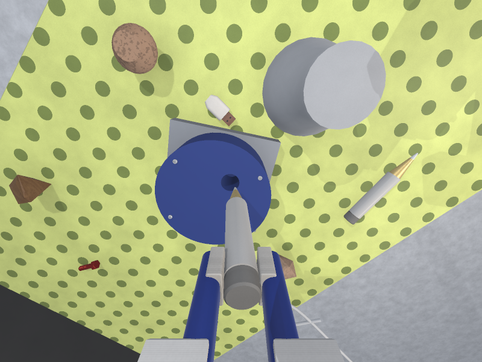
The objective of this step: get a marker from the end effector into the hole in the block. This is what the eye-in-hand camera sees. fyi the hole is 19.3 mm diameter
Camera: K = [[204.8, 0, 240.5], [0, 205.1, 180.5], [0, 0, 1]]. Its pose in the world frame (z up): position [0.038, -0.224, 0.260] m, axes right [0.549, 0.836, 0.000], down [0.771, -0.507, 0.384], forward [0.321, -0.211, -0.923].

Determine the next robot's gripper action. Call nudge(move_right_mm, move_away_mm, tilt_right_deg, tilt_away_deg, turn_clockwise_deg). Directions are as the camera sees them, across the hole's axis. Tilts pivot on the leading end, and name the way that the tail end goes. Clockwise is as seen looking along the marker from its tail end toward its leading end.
nudge(-5.6, 0.1, -3, 0, 0)
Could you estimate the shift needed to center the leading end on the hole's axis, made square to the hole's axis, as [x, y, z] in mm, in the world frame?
[-3.4, -4.4, 0.0]
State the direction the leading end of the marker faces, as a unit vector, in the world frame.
[-0.03, -0.04, -1.00]
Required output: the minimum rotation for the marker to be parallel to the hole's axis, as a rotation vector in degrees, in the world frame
[3, -2, 0]
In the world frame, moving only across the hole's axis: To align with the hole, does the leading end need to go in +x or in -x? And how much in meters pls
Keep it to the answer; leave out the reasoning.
0.003 m -x
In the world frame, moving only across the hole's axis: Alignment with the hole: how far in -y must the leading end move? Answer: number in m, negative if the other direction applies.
0.004
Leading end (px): [235, 187]
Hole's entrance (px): [230, 182]
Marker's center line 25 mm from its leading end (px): [236, 199]
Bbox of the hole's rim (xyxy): [220, 173, 239, 190]
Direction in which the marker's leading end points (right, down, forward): [-0.05, -0.39, 0.92]
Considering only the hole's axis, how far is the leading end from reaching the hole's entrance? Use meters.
Unclear at this size: roughly 0.006 to 0.029 m. A closer look would settle it.
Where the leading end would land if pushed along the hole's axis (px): [235, 182]
